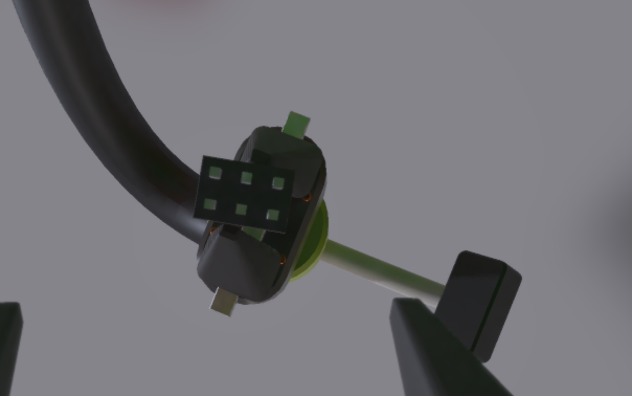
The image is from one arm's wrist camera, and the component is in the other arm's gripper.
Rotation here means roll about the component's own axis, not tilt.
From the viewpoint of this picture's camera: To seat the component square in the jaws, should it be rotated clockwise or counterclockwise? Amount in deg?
12.7 degrees clockwise
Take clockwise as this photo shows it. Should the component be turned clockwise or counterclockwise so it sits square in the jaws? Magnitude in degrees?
12.7 degrees clockwise
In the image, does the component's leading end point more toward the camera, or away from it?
Toward
